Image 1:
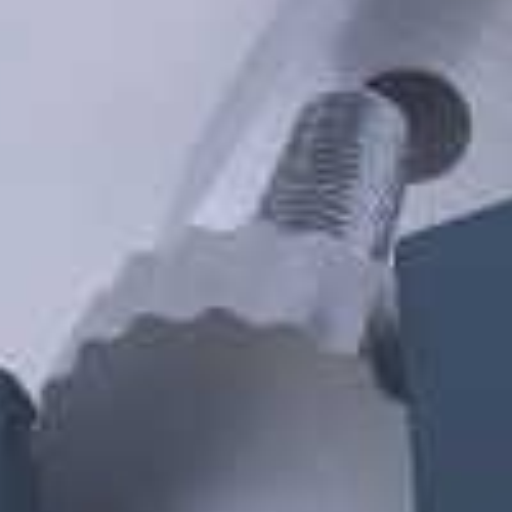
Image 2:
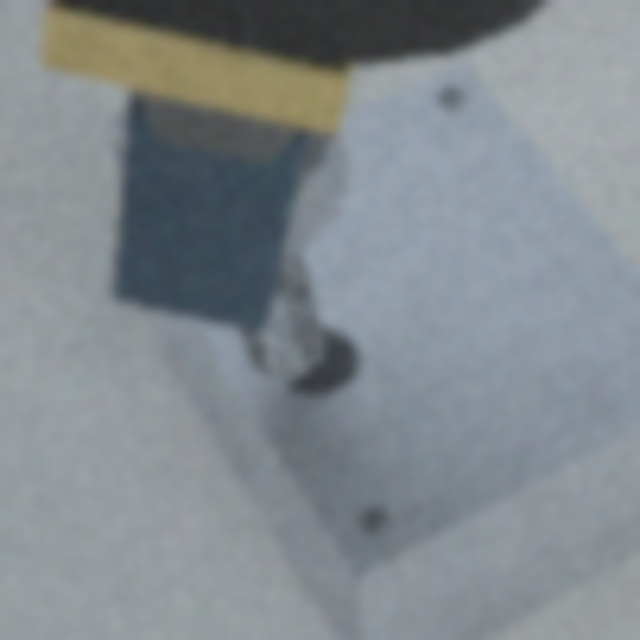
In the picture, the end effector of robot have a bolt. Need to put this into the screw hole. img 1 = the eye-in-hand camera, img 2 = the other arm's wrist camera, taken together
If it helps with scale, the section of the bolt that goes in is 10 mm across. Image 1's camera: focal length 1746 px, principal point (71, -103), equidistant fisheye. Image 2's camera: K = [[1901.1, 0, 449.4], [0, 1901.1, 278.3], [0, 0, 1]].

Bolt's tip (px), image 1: (353, 141)
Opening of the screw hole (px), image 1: (407, 127)
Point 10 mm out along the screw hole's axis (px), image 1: (400, 183)
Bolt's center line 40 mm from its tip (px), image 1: (249, 439)
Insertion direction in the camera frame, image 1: [0.23, -0.31, 0.92]
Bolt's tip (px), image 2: (284, 347)
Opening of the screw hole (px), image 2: (318, 361)
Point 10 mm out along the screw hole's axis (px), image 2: (311, 316)
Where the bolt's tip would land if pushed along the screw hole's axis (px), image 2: (290, 377)
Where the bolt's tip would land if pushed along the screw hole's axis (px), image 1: (360, 104)

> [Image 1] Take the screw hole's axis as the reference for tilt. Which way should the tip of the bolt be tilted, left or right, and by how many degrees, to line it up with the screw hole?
Left, 4 degrees

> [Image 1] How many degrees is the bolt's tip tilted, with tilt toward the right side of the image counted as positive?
4°

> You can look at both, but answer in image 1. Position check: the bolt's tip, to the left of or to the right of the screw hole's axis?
Left

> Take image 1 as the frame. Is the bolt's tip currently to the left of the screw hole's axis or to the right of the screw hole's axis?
Left

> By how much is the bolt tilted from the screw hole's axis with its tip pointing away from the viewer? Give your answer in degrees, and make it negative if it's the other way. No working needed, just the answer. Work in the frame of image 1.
0

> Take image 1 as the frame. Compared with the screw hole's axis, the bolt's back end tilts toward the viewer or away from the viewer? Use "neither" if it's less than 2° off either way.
neither

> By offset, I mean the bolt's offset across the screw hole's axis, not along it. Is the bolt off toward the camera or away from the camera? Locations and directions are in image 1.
toward the camera

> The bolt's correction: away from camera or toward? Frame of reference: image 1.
Away from the camera.
